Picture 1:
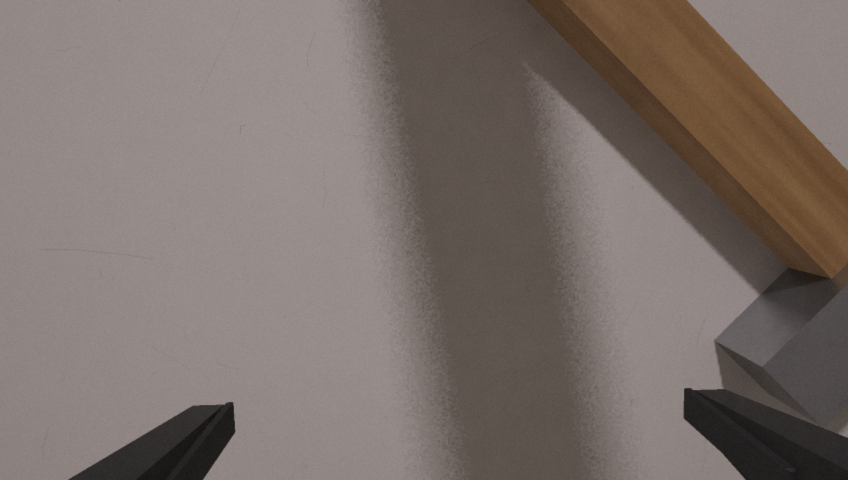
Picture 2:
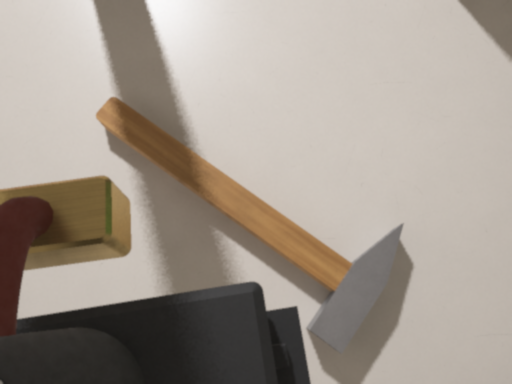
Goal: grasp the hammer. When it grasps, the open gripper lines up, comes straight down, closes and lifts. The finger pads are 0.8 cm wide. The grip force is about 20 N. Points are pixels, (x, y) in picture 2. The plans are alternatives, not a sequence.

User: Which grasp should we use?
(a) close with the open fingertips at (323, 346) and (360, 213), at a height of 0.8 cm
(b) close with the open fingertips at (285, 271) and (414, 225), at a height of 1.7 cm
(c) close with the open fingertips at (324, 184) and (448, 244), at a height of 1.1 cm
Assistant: (a)
